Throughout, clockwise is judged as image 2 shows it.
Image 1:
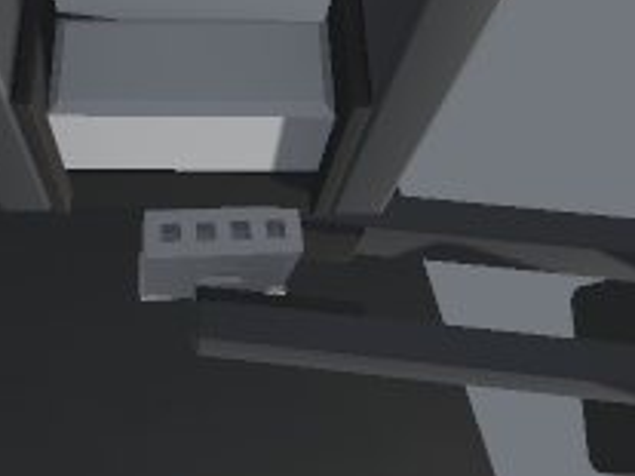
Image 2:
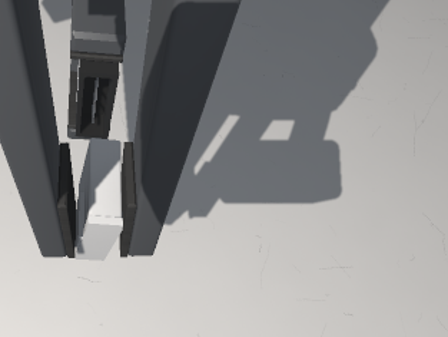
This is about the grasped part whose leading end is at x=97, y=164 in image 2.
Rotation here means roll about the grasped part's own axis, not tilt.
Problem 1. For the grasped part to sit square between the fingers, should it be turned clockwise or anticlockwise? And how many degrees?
anticlockwise, 10°

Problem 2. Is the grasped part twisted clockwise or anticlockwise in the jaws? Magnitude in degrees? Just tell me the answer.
clockwise, 10°
